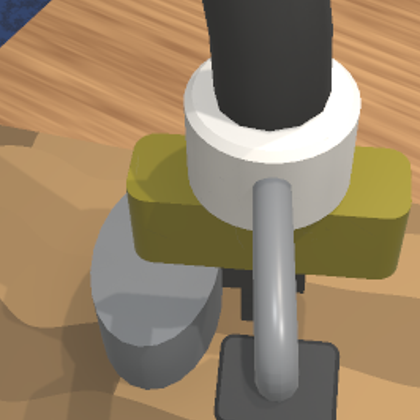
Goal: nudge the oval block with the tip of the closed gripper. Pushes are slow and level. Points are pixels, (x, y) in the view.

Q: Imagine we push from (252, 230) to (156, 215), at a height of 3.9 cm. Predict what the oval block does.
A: It slides, and turns counterclockwise by about 40° (seen from above).
